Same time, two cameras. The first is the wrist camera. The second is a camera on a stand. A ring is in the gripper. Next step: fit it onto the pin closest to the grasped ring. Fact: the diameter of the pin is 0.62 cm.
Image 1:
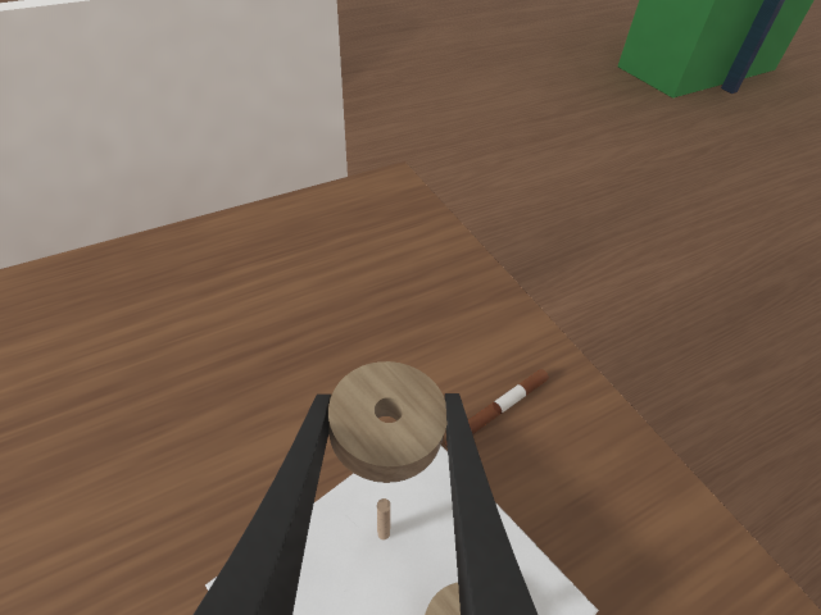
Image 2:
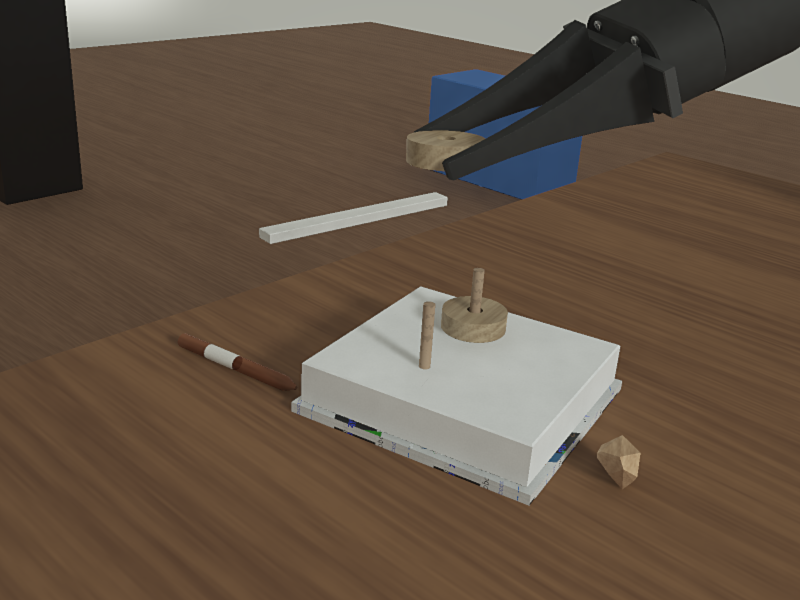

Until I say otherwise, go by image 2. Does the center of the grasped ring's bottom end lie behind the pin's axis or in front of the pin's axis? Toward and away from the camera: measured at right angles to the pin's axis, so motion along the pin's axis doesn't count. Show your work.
Image 2: lower end at [445, 162], pin at [429, 304]
Image 1: lower end at [386, 428], pin at [383, 505]
Let g be the gap along the axis, d the offset away from image 2's camera, and s the offset to the right in image 2
s ≈ 2.2 mm
In image 2 it looks 67.1 mm out along the axis: 0.91 g + 0.42 d = 67.1
In image 1 it looks 0.8 mm across the axis (right is positive): 0.91 d - 0.41 s = 0.8
Solving: g = 72.9 mm, d = 1.9 mm
Final answer: behind

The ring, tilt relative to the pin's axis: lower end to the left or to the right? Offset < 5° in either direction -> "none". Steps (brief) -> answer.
Lower end at [445, 162]
10 mm back along its center line: [446, 141]
If it were straight, that would be at [446, 141]
The difference has a component of 0.6 px to the left
At about 2.14 px/mm, that's 0.6 / 2.14 = 0.3 mm
Its top leans asin(0.3 / 10) = 2° that way, so its lower end points to the right
Final answer: none

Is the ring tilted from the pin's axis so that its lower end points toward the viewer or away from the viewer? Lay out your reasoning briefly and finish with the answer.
If it were straight, the ring would be seen about 74° from end-on
It's seen about 77° from end-on
Its top leans 77 - 74 = 3° away from the viewer, so its lower end points toward the viewer
Final answer: toward

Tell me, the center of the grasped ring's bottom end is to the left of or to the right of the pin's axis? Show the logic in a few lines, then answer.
Lower end at [445, 162], pin at [429, 304]
Gap along the axis ≈ 73.2 mm
Pushed straight on, it lands at [434, 302]
Its miss has a component of 4.4 px to the right
Scale that way ≈ 1.99 px/mm
Offset = 4.4 / 1.99 = 2.2 mm
Final answer: right
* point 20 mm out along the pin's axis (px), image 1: [383, 486]
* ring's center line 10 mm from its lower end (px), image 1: [388, 412]
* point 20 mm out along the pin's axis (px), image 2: [432, 267]
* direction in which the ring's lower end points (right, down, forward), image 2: [-0.03, 0.93, 0.37]
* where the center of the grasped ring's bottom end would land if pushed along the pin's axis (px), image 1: [385, 511]
